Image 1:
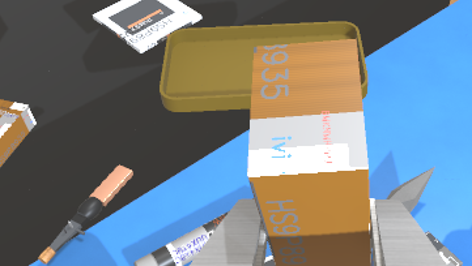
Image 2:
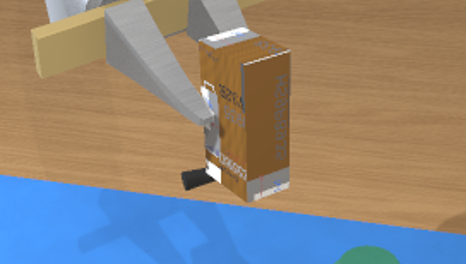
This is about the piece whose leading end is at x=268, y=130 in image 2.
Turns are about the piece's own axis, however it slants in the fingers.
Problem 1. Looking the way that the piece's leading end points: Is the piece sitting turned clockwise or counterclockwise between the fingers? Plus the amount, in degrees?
5° counterclockwise
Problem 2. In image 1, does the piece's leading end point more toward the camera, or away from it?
Away
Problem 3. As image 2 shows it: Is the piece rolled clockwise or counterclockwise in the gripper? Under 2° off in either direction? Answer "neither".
Clockwise
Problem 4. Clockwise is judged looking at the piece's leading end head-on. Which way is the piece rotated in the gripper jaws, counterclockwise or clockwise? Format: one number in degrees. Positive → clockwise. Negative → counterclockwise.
+5
